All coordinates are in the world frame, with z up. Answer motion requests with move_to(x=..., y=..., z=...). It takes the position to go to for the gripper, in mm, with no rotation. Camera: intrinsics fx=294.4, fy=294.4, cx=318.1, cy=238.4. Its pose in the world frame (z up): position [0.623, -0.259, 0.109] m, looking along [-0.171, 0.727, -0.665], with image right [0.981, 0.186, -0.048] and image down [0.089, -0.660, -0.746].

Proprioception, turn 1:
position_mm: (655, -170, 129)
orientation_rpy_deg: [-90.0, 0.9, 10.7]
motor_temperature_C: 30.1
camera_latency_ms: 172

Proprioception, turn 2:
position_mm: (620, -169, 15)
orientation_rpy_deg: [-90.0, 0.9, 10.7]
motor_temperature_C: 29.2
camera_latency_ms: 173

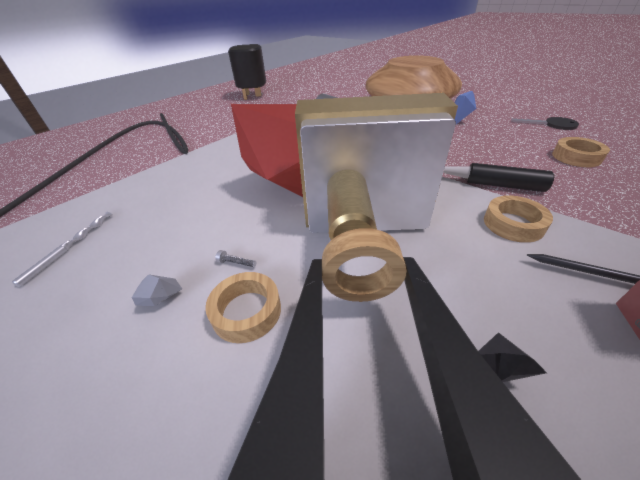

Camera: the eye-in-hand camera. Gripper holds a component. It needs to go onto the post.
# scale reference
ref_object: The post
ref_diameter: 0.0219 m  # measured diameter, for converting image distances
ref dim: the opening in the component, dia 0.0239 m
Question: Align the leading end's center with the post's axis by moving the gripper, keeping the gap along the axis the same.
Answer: move_to(x=617, y=-170, z=21)
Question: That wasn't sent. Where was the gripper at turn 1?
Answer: (655, -170, 129)
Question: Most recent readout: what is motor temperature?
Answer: 29.2 C
